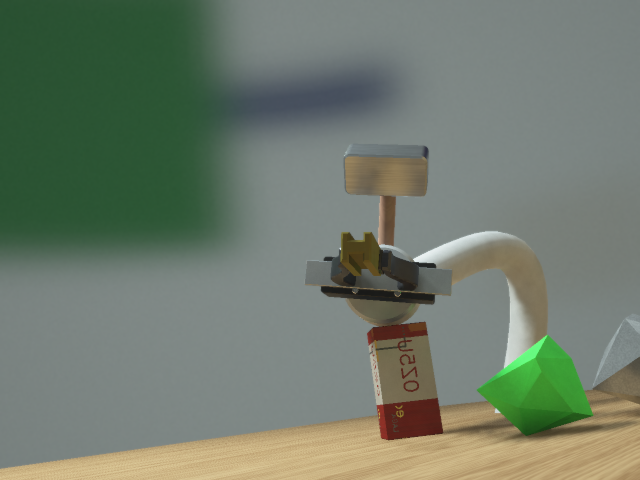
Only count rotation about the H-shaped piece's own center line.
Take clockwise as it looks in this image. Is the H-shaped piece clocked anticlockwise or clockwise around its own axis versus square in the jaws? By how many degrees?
anticlockwise, 4 degrees
